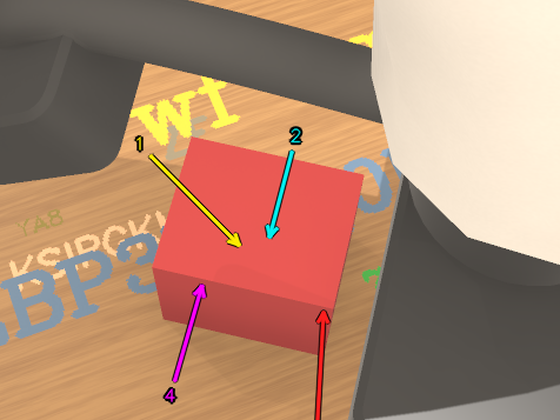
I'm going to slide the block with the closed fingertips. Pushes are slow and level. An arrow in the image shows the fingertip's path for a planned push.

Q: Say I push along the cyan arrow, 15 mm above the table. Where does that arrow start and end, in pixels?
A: From (291, 151) to (269, 236)

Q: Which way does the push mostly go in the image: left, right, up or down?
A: down

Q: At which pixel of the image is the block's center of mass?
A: (259, 250)

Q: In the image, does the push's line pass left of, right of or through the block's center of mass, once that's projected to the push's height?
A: Through it

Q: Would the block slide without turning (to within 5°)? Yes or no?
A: Yes
